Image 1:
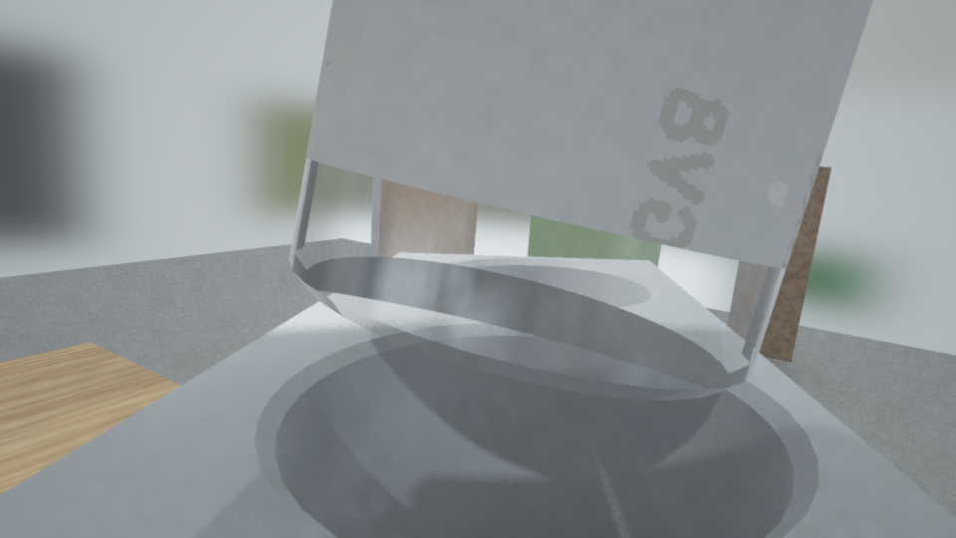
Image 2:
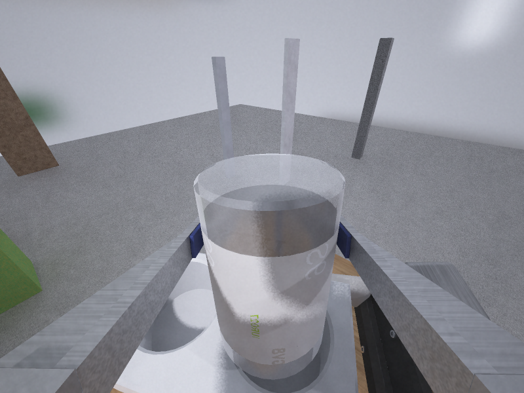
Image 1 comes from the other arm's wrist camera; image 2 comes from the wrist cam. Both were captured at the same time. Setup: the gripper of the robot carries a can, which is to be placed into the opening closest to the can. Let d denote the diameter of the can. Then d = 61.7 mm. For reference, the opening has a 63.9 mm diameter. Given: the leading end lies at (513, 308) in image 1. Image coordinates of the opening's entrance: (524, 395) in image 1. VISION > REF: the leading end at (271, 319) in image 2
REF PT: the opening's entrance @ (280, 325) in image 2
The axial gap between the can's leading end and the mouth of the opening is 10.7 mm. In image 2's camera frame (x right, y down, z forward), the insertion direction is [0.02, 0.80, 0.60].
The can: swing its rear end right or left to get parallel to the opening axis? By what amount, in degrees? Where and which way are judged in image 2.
1° right
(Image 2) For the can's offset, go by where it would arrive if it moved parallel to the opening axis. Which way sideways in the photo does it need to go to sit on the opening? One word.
right
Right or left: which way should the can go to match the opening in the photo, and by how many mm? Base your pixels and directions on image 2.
Right, 5.8 mm
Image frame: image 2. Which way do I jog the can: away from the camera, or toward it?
away
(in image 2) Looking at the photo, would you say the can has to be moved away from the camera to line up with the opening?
Yes
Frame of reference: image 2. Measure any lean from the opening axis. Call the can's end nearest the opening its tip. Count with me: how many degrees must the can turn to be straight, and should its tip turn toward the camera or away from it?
12 degrees, away from the camera.
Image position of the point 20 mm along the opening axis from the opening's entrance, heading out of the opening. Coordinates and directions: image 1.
(529, 249)
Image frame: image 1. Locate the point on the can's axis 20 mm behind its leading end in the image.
(547, 169)
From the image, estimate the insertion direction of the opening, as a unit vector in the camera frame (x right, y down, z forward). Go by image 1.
[-0.01, 0.98, 0.19]
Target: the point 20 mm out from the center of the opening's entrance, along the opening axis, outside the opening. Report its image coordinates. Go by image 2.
(280, 311)
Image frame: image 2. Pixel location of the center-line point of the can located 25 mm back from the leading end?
(270, 290)
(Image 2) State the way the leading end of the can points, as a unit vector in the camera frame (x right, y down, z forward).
[0.02, 0.91, 0.42]
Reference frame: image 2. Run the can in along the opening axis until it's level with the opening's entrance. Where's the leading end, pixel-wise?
(271, 326)
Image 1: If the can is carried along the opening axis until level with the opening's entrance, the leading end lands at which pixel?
(511, 378)
